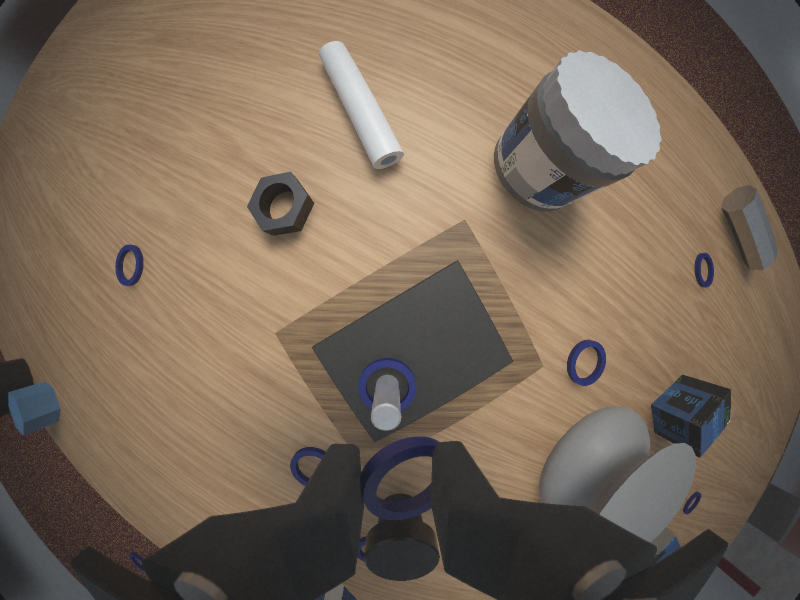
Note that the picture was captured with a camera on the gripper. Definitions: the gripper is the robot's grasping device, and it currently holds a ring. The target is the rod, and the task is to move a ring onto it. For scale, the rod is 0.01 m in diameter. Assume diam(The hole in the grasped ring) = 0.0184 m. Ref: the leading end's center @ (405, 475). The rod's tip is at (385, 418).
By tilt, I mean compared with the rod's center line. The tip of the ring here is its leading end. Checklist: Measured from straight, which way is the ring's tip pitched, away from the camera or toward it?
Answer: The tip is pitched 7° toward the camera.
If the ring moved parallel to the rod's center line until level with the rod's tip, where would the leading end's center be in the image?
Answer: (402, 431)
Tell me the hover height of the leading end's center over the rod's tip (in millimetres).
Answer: 26.5
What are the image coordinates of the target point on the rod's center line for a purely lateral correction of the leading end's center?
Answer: (384, 460)
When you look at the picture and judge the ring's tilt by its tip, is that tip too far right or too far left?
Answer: The tip is too far left.
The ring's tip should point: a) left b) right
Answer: b
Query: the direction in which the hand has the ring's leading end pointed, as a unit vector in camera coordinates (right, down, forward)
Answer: [-0.37, -0.15, 0.92]
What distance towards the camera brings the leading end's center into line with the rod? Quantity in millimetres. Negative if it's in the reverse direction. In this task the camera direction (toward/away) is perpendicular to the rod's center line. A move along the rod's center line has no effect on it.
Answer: +4.9
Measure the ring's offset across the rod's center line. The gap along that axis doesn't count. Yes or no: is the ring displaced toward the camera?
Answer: No
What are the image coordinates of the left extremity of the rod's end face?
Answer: (372, 418)
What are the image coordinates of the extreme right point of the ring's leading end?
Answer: (448, 462)
